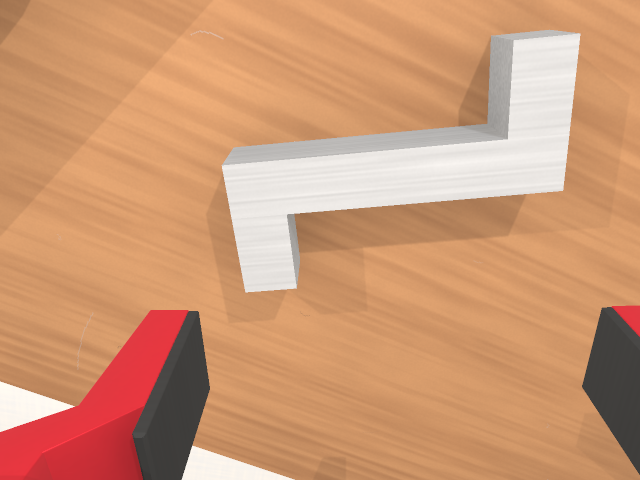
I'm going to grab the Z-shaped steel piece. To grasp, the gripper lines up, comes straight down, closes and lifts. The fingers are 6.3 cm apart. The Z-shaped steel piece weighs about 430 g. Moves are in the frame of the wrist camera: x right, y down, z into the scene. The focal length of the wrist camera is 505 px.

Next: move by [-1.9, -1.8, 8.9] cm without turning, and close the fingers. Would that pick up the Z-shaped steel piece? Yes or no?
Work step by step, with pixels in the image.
Open fingertips: [207, 241] and [392, 239]
Their height above the table: 1.0 cm
Way in: clear.
The fingers overlap it by 1.1 cm from their tips.
Width at the pads: 1.8 cm
Once gripped, the pads press on it head-on.
Weight: about 430 g
Center of mass: [389, 167], 4.7 cm horizontally from the middle of where it's gripped
The pads can hold that.
Answer: Yes
